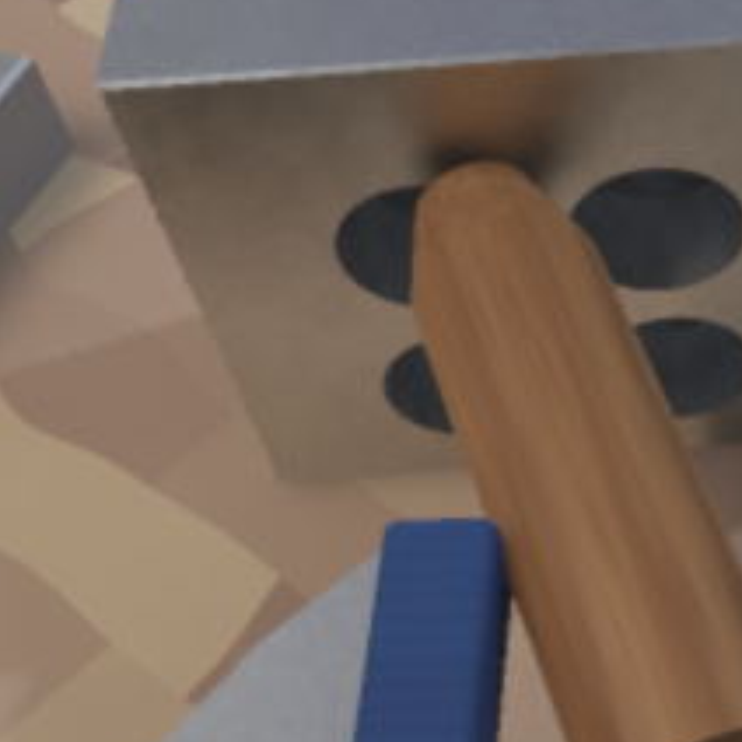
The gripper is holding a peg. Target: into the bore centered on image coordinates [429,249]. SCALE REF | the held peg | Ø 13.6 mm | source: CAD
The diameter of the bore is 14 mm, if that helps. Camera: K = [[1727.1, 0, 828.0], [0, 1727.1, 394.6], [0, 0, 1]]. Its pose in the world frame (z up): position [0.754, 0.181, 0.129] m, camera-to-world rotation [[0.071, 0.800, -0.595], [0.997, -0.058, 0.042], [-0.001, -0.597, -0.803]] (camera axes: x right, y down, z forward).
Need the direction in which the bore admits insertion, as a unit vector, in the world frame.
[-1.00, -0.03, 0.00]

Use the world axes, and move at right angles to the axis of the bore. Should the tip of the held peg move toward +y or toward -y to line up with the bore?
-y

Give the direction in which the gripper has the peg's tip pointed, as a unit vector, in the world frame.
[-0.95, -0.32, -0.03]

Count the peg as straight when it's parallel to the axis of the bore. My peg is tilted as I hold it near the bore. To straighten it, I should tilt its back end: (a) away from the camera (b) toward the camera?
a

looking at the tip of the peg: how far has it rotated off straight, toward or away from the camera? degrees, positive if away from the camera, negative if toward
+5°

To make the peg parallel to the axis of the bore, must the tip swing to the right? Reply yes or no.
yes

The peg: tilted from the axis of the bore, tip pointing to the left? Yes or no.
yes

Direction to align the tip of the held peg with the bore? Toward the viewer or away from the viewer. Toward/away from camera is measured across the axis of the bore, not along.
away

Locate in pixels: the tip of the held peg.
[476, 209]

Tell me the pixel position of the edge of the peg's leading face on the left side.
[415, 217]

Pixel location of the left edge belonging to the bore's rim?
[334, 245]

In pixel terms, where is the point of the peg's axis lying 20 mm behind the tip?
[557, 408]

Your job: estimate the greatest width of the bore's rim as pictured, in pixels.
188

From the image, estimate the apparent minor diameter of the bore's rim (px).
122

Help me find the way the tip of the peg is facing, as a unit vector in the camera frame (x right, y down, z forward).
[-0.39, -0.72, 0.58]

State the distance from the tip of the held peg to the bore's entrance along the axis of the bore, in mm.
1.4

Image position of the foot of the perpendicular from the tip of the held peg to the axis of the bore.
[429, 264]

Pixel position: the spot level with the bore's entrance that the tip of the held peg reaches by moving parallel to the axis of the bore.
[476, 195]
